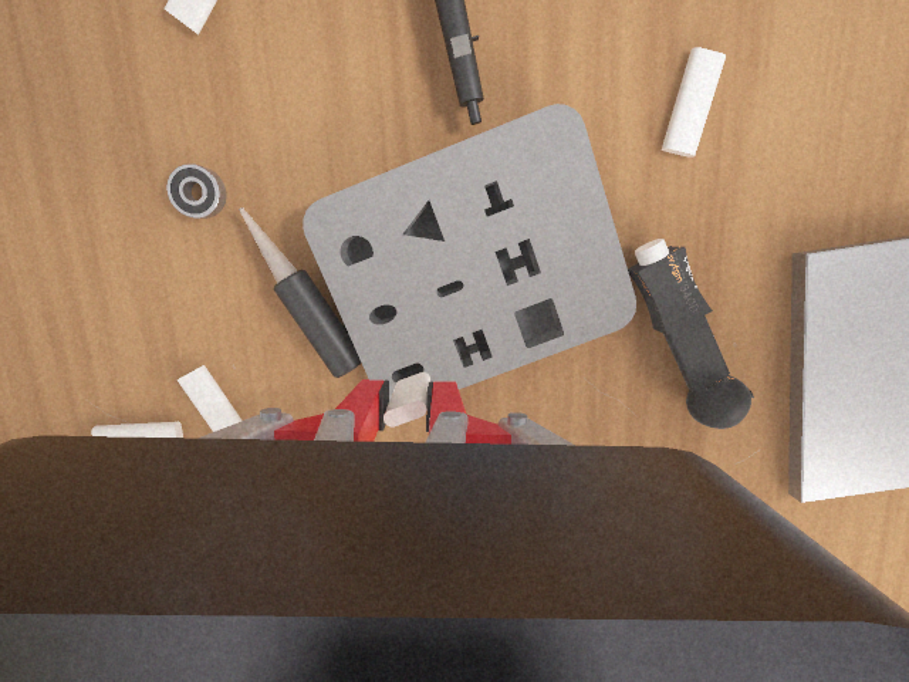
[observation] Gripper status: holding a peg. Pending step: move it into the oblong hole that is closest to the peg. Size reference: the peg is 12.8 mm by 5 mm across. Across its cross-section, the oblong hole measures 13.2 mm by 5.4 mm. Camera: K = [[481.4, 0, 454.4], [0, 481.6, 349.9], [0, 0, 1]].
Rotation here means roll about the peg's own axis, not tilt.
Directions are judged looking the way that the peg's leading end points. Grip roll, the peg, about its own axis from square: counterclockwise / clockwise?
Counterclockwise
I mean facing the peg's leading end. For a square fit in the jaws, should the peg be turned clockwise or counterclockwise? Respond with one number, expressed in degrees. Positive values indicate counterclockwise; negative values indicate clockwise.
22
